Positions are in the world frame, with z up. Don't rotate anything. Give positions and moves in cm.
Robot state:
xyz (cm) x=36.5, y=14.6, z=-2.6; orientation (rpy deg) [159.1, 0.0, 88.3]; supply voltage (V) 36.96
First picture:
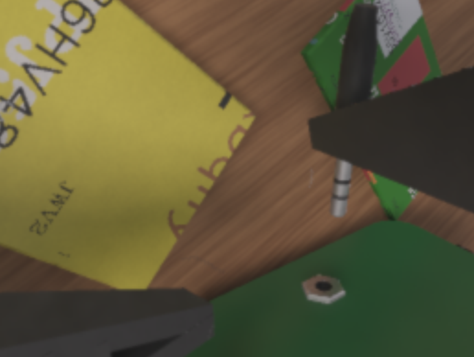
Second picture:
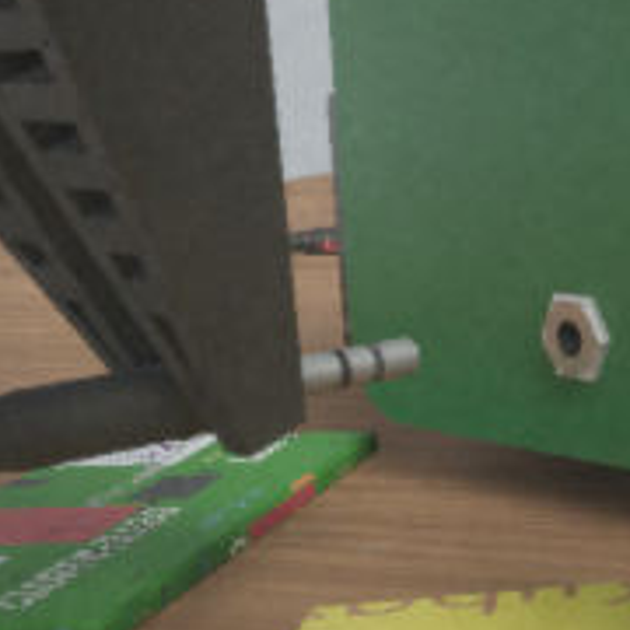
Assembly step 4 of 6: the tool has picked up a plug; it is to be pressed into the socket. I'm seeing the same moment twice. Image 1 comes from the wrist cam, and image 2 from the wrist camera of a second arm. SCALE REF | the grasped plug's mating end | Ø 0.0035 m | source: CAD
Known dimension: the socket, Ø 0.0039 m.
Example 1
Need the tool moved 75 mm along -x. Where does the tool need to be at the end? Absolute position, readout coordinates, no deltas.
x=29.0, y=14.6, z=-2.6
